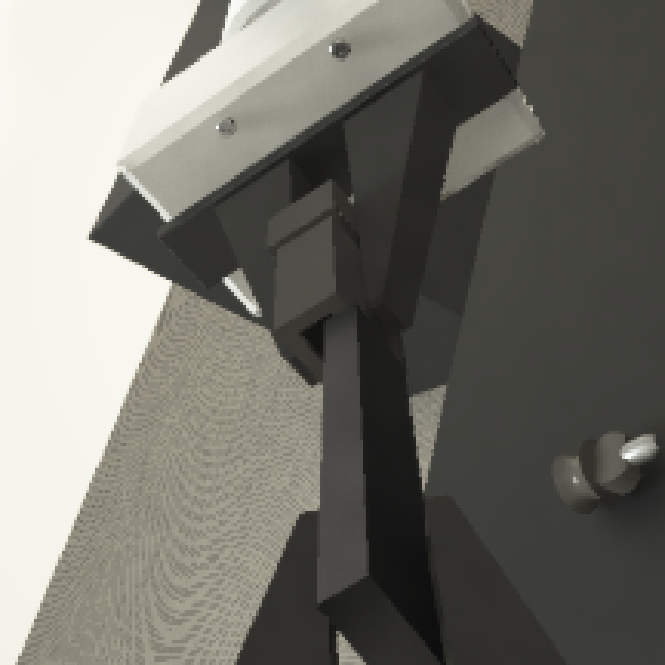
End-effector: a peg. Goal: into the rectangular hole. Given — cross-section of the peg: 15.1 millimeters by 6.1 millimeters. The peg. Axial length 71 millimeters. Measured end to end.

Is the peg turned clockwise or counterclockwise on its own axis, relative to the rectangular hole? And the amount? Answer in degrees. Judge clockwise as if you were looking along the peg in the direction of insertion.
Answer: 2° clockwise
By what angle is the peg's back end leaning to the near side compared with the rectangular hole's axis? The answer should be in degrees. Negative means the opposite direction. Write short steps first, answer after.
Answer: Tip at x=365, y=346
50 mm back along its center line: x=376, y=517
If it were straight, that would be at x=387, y=576
The difference has a component of 53.8 px to the near side
At about 5.86 px/mm, that's 53.8 / 5.86 = 9.2 mm
Its back end leans asin(9.2 / 50) = 11° that way, so its tip points to the far side
Final answer: 11
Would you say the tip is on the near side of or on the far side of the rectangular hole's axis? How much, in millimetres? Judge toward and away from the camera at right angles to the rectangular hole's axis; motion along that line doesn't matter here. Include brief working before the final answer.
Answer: Tip at x=365, y=346, rectangular hole at x=342, y=354
Gap along the axis ≈ 1.8 mm
Pushed straight in, it lands at x=365, y=340
Its miss has a component of 12.7 px to the near side
Scale that way ≈ 4.8 px/mm
Offset = 12.7 / 4.8 = 2.6 mm
Final answer: 2.6 mm to the near side
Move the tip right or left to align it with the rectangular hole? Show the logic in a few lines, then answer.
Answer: Tip at x=365, y=346, rectangular hole at x=342, y=354
Gap along the axis ≈ 1.8 mm
Pushed straight in, it lands at x=365, y=340
Its miss has a component of 23.8 px right
Scale that way ≈ 5.87 px/mm
Offset = 23.8 / 5.87 = 4.1 mm
Final answer: left
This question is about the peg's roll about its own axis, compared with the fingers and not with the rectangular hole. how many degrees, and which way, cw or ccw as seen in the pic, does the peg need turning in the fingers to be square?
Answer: 28° cw
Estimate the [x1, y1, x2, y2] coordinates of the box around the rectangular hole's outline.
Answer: [300, 315, 382, 392]
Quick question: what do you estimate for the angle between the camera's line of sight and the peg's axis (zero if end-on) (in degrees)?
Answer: 24
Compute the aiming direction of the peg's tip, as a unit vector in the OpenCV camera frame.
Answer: [-0.09, -0.33, 0.94]
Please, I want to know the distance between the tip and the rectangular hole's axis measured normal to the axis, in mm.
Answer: 4.8
